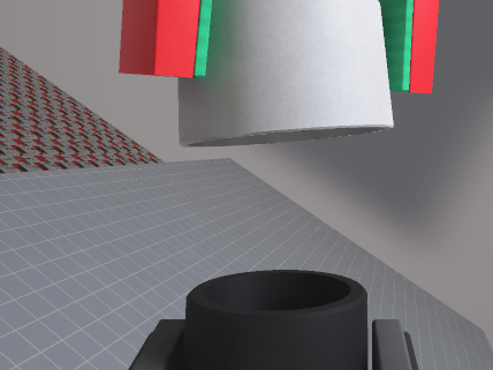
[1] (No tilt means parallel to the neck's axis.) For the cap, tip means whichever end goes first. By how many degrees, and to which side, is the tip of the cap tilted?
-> 5° to the right

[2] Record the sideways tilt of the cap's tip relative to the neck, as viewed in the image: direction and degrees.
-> Right, 5°

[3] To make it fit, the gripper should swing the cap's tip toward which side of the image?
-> Left

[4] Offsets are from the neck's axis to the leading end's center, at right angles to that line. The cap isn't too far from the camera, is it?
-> No, it isn't.

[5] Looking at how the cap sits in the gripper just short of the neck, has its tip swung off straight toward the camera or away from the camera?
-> Its tip has swung 2° toward the camera.

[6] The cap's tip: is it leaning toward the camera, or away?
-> toward

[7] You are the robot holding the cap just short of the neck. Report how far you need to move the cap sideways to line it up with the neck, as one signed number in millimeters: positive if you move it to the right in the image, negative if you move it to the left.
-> -1 mm
